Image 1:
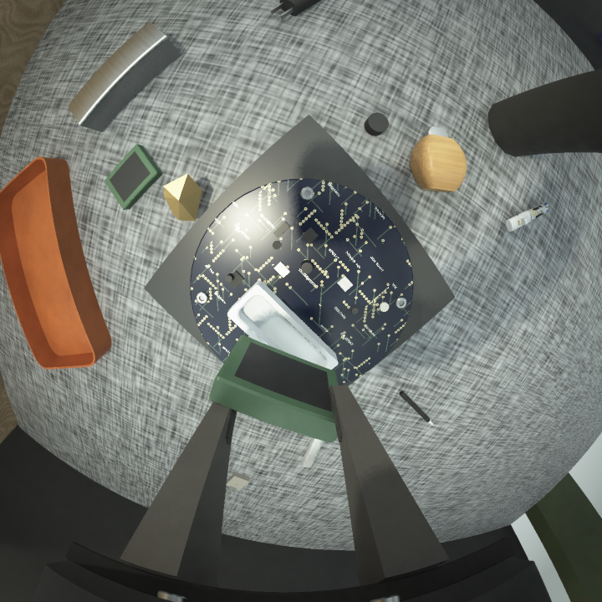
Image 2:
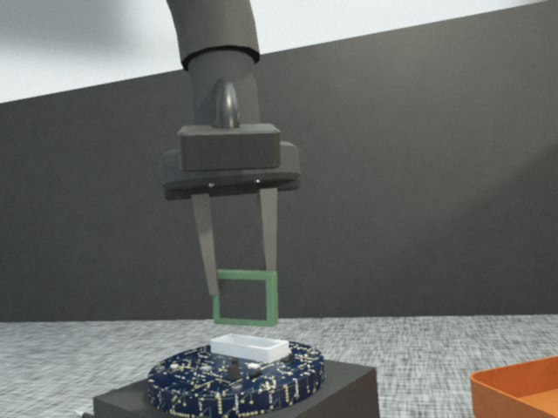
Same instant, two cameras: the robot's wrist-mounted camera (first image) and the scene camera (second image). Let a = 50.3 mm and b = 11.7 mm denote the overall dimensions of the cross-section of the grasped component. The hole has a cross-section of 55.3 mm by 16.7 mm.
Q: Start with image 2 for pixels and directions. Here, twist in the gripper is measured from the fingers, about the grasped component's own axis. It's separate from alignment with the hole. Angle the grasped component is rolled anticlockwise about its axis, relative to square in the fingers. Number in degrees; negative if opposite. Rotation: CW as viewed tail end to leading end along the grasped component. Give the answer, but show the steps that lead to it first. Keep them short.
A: Across its leading end, its midline runs from x=216, y=321 to x=275, y=325
Square in the fingers, that would run from x=214, y=325 to x=276, y=321
So it's rolled about 25° clockwise
So: -25
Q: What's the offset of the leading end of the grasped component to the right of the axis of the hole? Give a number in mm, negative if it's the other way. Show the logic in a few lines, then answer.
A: Leading end at x=245, y=323, hole at x=248, y=340
Gap along the axis ≈ 12.0 mm
Pushed straight in, it lands at x=246, y=339
Its miss has a component of 1.2 px to the left
Scale that way ≈ 1.3 px/mm
Offset = 1.2 / 1.3 = 0.9 mm
So: -0.9
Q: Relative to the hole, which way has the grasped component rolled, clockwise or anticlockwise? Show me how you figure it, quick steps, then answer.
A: Across its leading end, its midline runs from x=216, y=321 to x=275, y=325
Matched to the hole, that would run from x=224, y=318 to x=269, y=329
So it's rolled about 24° anticlockwise
So: Anticlockwise
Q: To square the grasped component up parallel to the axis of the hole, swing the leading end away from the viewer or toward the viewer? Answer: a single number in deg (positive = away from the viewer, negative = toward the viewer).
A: -4
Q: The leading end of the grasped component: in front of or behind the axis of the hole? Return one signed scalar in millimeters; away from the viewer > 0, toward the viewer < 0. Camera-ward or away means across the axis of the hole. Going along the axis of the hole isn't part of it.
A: +6.1
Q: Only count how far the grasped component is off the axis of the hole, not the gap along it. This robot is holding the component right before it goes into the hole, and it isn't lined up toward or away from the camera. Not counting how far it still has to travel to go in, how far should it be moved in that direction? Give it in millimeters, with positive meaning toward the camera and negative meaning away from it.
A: +6.1 mm
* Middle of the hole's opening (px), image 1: x=284, y=340
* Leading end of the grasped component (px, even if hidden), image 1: x=285, y=362
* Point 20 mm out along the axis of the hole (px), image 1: x=282, y=360
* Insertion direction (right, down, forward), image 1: [-0.02, -0.33, 0.94]
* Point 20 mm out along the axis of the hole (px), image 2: x=246, y=314
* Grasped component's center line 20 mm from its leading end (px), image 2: x=245, y=298
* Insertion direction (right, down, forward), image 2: [0.07, 1.00, -0.04]
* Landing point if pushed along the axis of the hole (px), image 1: x=286, y=350
